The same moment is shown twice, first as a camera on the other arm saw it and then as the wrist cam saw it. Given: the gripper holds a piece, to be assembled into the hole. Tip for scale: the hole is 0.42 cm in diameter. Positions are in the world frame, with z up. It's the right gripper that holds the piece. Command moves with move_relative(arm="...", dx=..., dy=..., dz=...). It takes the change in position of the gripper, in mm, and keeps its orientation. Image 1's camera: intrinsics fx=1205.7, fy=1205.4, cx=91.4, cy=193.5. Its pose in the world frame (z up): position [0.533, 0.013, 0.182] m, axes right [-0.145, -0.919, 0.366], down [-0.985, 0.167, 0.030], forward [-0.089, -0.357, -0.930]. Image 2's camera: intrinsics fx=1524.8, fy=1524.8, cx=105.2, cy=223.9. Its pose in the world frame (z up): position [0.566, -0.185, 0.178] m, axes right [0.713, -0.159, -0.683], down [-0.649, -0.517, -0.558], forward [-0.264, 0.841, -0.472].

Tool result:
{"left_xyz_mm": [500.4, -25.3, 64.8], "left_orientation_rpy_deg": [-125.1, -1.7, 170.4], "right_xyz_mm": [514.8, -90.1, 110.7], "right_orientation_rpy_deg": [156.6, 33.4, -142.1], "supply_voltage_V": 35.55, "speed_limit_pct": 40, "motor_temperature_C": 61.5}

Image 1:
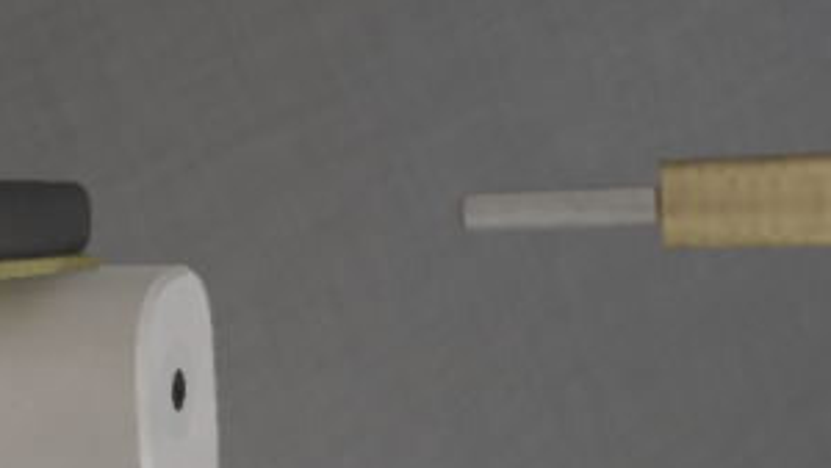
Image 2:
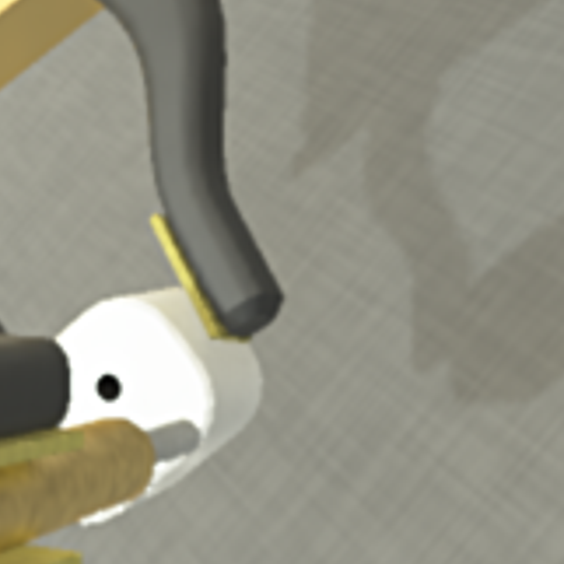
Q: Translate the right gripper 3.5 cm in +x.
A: move_relative(arm="right", dx=35.0, dy=0.0, dz=0.0)

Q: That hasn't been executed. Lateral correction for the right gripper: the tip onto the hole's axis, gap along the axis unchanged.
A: move_relative(arm="right", dx=-15.1, dy=10.5, dz=9.1)

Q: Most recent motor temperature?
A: 61.5 C
